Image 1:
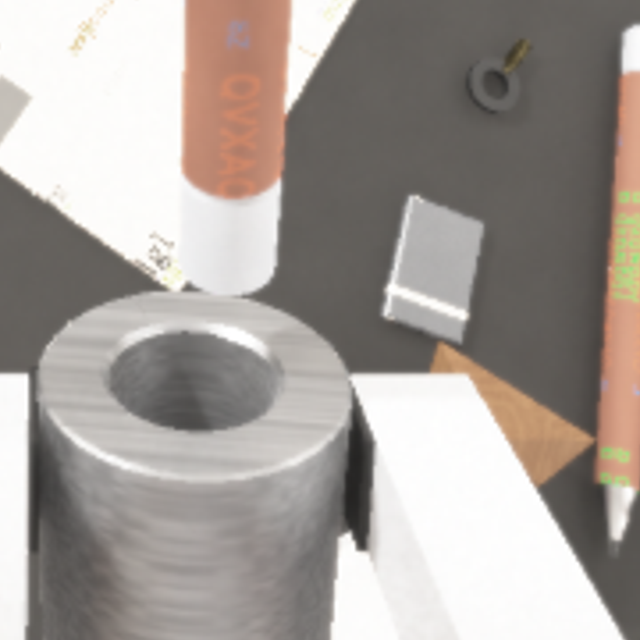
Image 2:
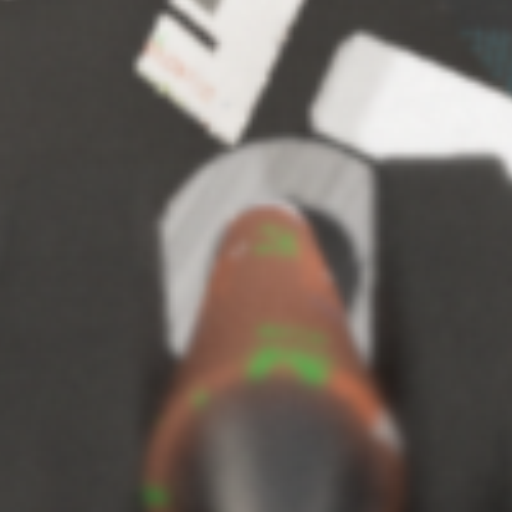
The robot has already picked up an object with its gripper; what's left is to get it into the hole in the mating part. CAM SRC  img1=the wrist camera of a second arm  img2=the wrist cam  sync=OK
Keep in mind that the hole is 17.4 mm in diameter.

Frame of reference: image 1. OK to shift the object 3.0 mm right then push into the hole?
No. That move goes the wrong way. Swing the object's rear end 11 degrees away from the camera, pivoting on its leading end. Shift the object 3.0 mm left. Then guide it straight in.
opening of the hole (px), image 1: (192, 372)
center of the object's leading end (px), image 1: (225, 269)
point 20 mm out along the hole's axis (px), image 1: (198, 201)
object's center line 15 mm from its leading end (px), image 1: (231, 150)
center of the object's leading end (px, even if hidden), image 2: (267, 241)
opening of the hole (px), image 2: (283, 275)
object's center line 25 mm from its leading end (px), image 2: (267, 262)
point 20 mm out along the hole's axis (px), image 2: (256, 275)
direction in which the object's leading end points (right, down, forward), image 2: [0.07, -0.22, 0.97]
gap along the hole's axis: 11.1 mm
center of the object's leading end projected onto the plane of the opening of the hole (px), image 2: (281, 243)
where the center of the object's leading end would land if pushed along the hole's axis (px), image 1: (222, 362)
